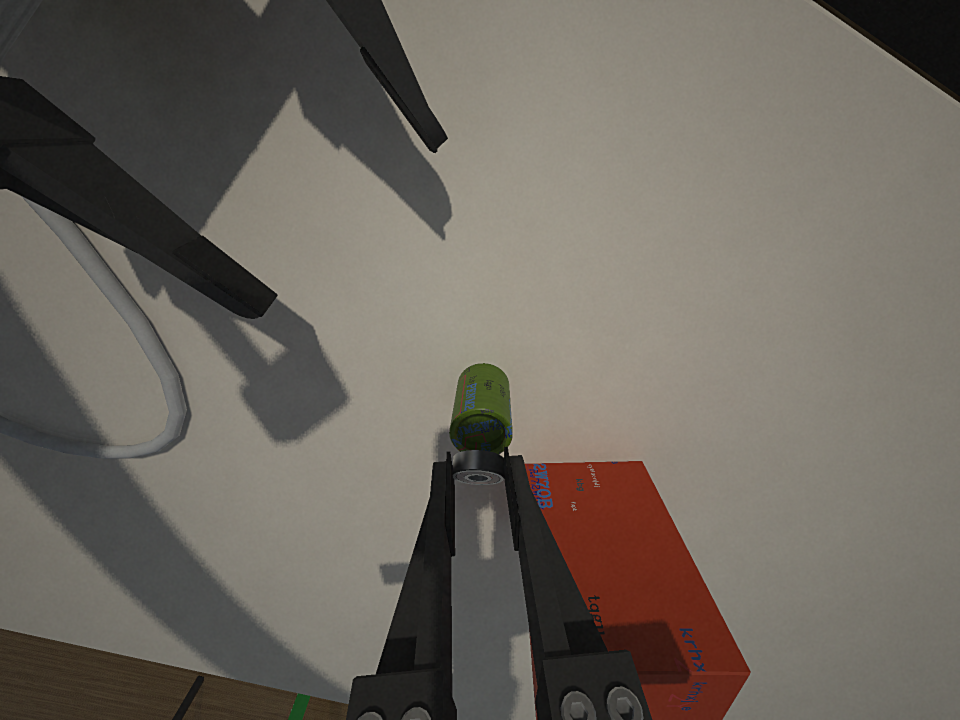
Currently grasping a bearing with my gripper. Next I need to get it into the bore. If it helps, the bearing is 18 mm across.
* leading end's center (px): (478, 459)
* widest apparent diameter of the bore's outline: 49 px
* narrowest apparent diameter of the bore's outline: 38 px
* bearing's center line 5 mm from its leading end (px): (478, 473)
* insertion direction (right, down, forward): [0.03, -0.47, 0.88]
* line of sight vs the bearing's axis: 71.6°
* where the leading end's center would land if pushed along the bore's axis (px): (480, 435)
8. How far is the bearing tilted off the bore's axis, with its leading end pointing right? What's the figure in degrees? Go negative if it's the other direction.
0.1
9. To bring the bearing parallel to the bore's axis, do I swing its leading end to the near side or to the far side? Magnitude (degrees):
28.6° to the far side
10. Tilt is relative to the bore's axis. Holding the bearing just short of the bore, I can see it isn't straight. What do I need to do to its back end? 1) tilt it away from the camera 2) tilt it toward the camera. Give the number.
2
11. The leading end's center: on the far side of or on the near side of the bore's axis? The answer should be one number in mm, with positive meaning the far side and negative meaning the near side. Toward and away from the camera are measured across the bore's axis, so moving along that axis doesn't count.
0.1
